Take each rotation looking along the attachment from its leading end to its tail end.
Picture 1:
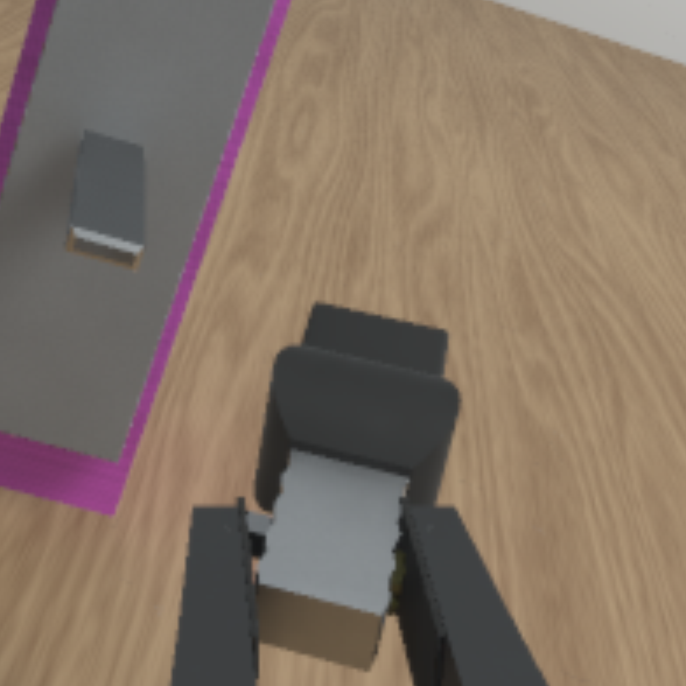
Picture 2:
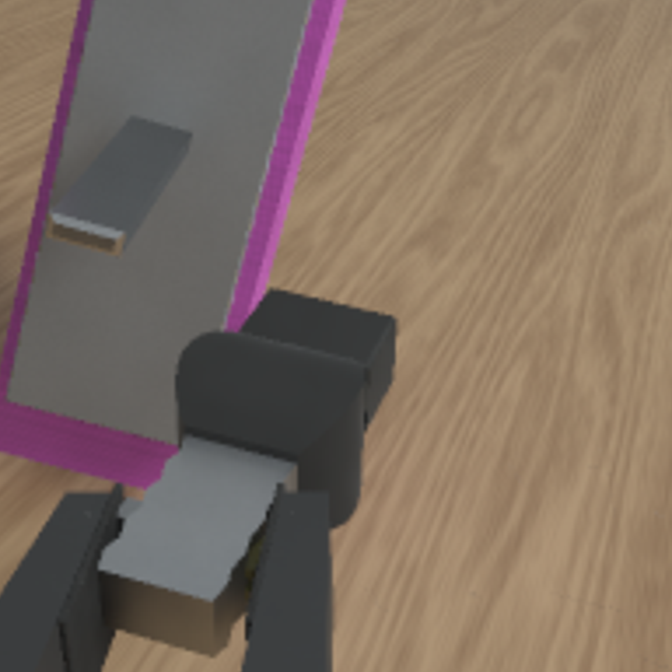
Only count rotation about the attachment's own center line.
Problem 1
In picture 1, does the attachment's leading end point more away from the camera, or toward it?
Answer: away
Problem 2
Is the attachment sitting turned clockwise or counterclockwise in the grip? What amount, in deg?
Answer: 5 deg counterclockwise
